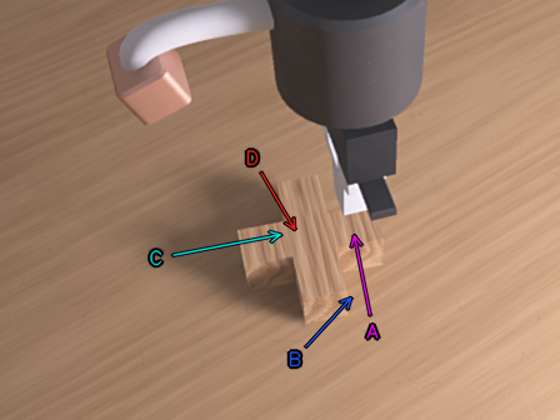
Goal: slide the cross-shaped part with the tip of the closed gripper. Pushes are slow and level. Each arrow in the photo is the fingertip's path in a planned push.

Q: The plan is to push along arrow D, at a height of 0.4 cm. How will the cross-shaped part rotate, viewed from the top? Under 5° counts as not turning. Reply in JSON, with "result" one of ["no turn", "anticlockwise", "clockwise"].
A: {"result": "no turn"}

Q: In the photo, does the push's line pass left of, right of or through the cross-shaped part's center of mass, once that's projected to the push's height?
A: Through it

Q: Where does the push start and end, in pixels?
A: From (261, 172) to (294, 229)
